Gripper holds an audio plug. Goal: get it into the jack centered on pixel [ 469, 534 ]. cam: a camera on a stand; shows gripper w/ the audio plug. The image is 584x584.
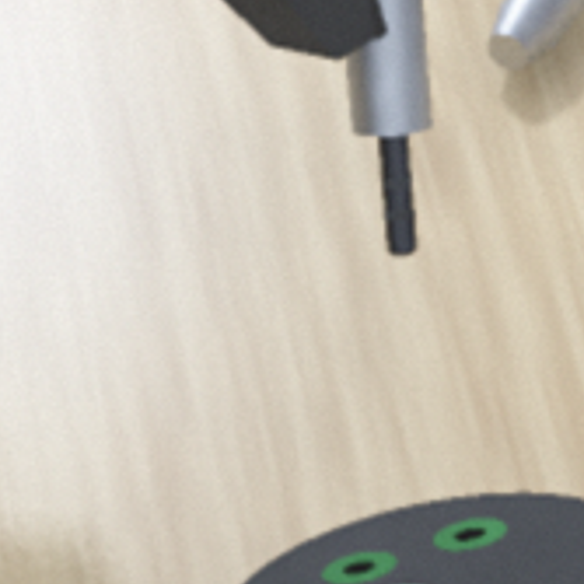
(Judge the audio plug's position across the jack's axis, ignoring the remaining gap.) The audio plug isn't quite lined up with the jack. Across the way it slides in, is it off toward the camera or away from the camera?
away

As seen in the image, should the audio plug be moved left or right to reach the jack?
Right

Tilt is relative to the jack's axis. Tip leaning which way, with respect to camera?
Toward the camera.

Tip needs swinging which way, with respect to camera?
Away from the camera.

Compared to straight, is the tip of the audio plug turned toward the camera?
Yes

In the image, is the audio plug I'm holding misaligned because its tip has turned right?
No

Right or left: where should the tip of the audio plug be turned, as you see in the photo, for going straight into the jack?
right

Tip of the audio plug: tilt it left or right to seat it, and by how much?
Right by 6.5°
